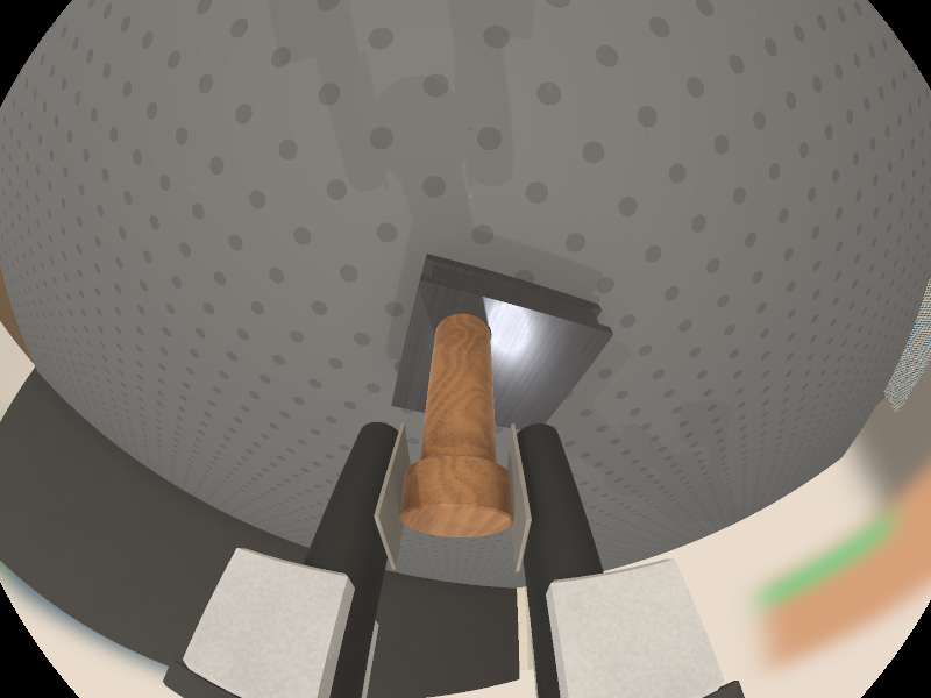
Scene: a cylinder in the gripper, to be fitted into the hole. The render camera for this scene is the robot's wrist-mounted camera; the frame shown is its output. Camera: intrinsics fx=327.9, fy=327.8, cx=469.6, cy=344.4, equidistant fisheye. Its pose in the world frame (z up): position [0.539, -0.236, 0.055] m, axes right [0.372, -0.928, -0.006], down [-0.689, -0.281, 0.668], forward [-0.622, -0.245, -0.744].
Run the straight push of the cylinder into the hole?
Yes. It's lined up and straight, so slide it straight in.

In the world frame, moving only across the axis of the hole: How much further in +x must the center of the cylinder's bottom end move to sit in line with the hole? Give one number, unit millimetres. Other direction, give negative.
0

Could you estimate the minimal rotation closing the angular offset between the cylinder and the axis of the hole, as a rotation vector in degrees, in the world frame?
[0, 0, 0]

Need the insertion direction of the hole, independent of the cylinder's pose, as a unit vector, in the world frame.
[0.00, 0.00, -1.00]

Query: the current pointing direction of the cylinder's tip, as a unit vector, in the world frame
[0.00, 0.00, -1.00]

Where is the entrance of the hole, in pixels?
(463, 335)

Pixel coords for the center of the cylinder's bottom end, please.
(462, 335)

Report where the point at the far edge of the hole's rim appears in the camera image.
(462, 356)

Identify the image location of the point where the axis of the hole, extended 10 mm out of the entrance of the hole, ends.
(462, 353)

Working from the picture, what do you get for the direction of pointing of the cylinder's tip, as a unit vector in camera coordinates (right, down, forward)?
[0.01, -0.67, 0.74]

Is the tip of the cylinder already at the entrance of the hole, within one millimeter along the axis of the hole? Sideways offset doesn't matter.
Yes

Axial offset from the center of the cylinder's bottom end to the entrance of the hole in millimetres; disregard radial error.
0 mm

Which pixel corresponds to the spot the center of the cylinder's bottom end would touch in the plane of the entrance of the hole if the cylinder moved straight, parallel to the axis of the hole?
(462, 335)
